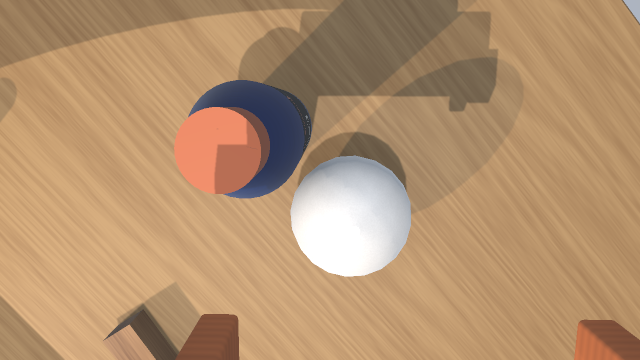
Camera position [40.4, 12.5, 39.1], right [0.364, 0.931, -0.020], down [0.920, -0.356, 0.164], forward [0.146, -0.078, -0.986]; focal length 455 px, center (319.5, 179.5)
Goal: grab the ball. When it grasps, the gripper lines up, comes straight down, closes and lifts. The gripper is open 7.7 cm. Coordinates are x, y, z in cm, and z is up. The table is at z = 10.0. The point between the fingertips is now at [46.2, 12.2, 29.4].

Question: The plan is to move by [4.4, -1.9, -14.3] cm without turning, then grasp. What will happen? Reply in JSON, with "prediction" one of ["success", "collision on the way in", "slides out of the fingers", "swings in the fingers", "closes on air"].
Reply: {"prediction": "closes on air"}

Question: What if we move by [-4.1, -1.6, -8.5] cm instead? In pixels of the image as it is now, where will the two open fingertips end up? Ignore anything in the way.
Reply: [205, 160] and [396, 162]

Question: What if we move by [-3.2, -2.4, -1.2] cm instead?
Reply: [110, 240] and [418, 244]

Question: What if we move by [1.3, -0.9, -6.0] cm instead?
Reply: [261, 297] and [472, 300]
